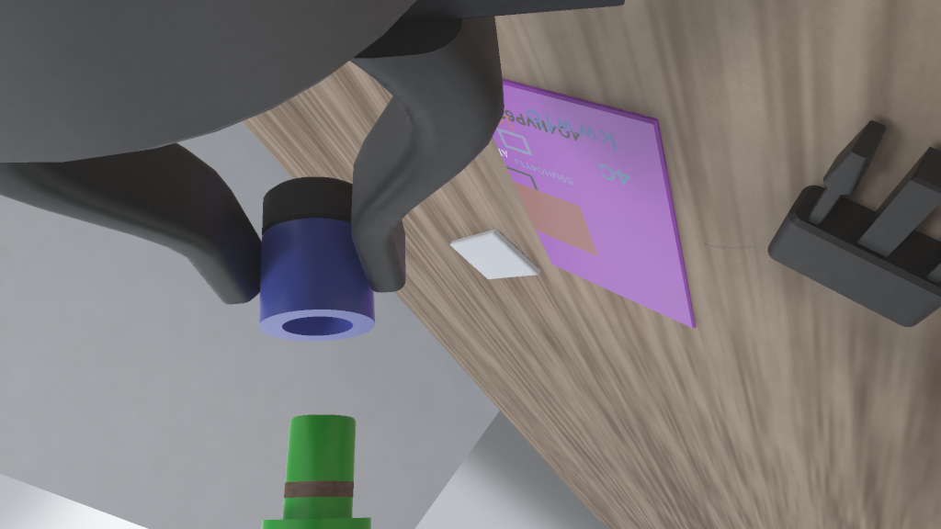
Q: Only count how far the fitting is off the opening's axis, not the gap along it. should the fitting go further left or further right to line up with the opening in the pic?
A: further left
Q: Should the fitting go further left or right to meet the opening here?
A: left
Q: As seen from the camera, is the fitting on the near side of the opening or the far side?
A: near
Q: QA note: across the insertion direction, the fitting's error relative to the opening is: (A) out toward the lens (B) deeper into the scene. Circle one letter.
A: A
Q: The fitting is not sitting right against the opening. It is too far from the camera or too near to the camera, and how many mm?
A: Too near to the camera, by 1.6 mm.
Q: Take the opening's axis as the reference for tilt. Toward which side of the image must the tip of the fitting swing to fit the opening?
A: Left
